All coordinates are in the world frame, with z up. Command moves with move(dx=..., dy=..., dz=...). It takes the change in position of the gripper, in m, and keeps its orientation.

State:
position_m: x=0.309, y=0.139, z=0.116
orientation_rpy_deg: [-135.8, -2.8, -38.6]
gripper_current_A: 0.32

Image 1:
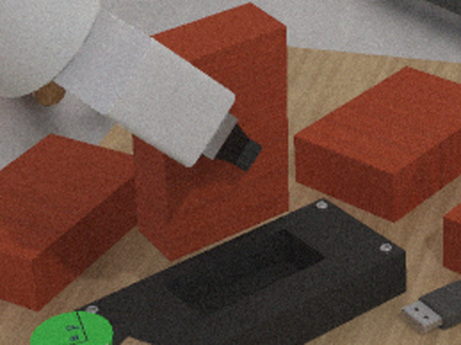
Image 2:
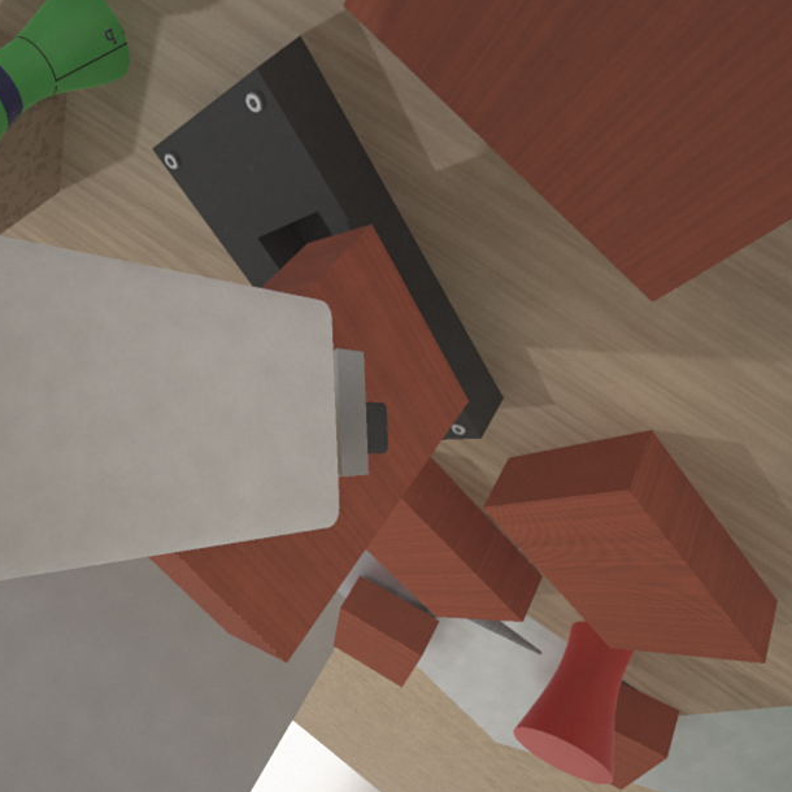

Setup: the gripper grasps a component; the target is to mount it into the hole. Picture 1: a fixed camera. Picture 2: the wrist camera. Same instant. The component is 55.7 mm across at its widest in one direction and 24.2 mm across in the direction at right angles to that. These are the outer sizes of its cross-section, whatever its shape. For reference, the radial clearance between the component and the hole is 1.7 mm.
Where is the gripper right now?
x=0.309, y=0.139, z=0.116
